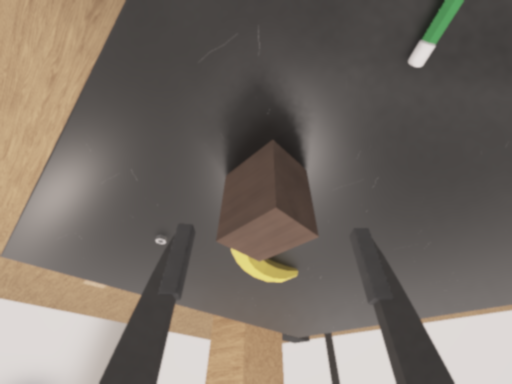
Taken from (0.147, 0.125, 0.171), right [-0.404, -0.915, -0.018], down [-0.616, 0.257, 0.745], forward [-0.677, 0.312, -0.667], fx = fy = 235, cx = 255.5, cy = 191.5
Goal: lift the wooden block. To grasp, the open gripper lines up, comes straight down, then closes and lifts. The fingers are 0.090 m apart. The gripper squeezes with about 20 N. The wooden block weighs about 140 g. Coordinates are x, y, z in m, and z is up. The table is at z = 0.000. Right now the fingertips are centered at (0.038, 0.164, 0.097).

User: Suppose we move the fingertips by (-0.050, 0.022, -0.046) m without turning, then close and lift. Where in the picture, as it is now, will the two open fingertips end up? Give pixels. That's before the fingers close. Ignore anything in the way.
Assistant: (216, 218) and (319, 220)

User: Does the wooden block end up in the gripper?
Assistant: Yes.
